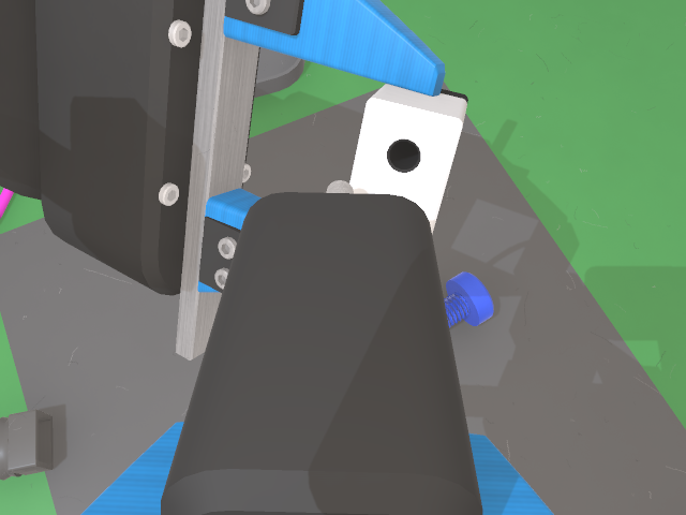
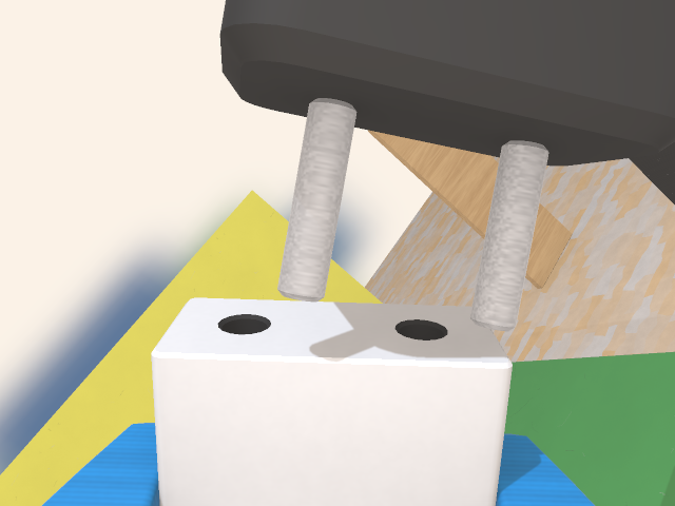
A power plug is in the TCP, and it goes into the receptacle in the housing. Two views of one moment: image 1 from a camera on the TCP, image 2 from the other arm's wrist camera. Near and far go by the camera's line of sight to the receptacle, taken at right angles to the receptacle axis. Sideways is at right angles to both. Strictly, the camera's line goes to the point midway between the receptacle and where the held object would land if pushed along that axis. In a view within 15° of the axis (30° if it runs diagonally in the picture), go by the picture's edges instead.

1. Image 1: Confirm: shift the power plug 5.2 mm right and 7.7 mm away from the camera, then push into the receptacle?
Not yet. That move goes the wrong way. Swing the power plug's rear end 14.8° left and 4.8° towards the camera, pivoting on its tip. Twist it 9.1° clockwise, as seen from its rear end. Shift the power plug 5.2 mm right and 7.7 mm towards the camera. Then slide it straight in.
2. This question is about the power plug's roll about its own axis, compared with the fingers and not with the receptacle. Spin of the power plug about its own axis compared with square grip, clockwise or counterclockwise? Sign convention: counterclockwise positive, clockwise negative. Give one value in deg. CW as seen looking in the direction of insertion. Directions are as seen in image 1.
+1.6
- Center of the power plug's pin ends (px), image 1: [339, 240]
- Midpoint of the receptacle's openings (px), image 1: [390, 208]
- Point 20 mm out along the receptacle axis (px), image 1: [369, 254]
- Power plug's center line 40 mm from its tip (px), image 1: [331, 427]
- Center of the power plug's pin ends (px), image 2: [398, 313]
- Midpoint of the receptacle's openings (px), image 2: [333, 326]
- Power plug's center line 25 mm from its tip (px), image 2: [446, 48]
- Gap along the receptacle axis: 4.5 mm
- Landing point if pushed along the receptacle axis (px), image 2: [396, 356]
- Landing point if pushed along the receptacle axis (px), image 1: [345, 230]
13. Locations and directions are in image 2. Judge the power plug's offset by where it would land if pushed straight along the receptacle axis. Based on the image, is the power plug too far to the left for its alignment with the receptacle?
No
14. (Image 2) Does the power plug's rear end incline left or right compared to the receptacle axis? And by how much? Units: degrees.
Right, 7.4°
